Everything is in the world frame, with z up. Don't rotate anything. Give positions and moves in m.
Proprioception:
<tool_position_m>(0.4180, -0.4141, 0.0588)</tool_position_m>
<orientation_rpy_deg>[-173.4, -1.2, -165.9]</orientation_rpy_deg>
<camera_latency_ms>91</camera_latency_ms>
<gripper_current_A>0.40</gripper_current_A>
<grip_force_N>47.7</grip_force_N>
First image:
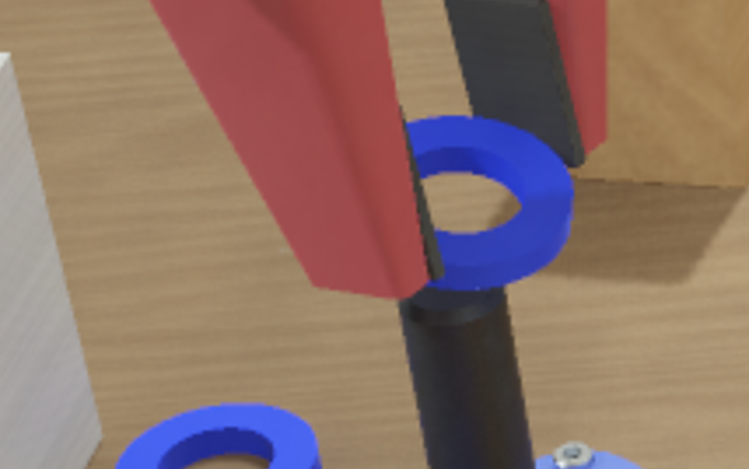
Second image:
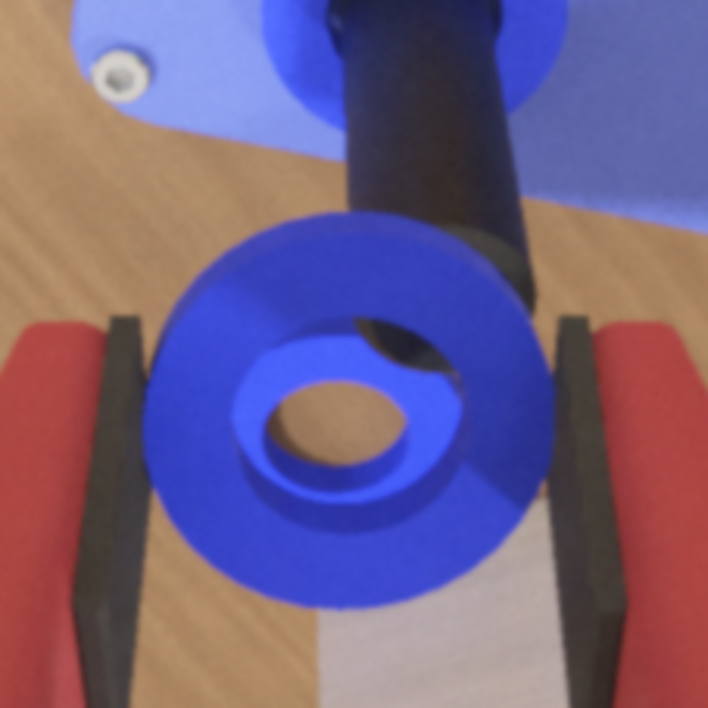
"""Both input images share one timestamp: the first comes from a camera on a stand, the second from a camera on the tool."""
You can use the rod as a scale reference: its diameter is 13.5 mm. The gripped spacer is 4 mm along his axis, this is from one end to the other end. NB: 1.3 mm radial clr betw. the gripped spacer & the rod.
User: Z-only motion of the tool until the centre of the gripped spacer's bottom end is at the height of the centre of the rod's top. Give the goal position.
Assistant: (0.4180, -0.4141, 0.0530)

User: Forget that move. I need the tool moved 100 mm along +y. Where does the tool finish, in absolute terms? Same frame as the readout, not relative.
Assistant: (0.4180, -0.3141, 0.0588)
